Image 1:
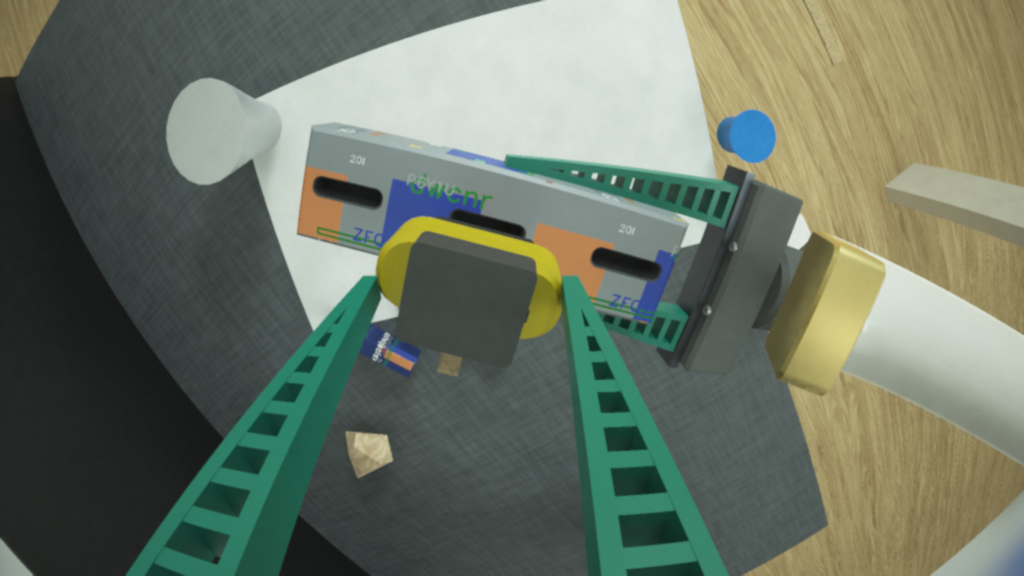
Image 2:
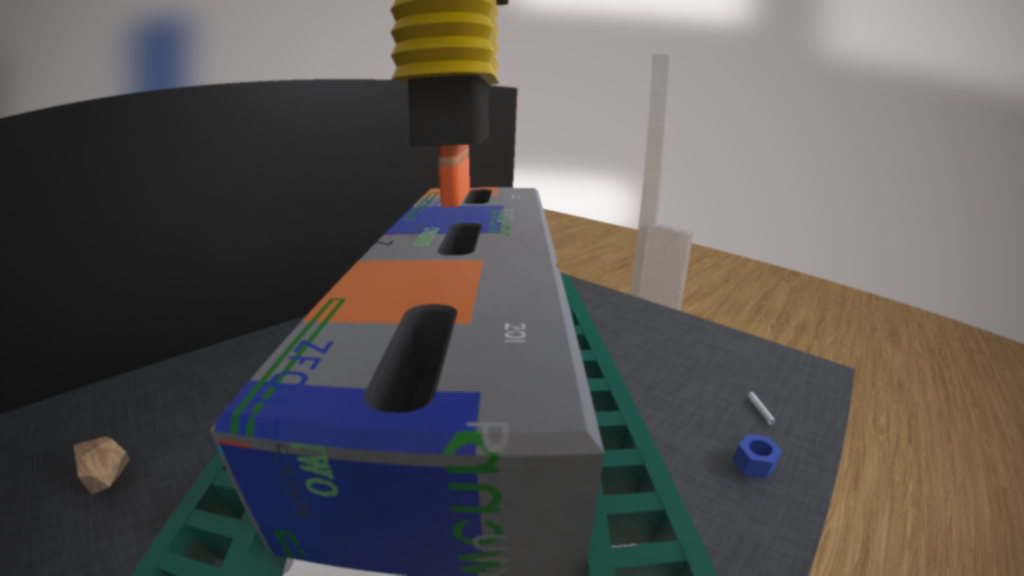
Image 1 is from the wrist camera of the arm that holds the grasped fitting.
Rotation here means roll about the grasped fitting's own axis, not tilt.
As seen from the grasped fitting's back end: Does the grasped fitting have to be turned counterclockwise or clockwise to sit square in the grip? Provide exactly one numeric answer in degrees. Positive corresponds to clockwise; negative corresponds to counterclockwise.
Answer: -15
